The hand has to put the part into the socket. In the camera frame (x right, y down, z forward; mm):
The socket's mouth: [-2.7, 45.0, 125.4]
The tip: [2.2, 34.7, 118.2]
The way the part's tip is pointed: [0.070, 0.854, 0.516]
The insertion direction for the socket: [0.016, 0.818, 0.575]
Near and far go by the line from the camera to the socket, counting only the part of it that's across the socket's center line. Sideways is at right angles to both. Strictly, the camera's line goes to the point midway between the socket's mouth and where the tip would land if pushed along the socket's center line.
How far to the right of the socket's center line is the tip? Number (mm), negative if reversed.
5.2
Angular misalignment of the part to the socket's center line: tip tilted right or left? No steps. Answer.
right
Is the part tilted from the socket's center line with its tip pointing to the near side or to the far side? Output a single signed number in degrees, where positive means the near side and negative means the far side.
4
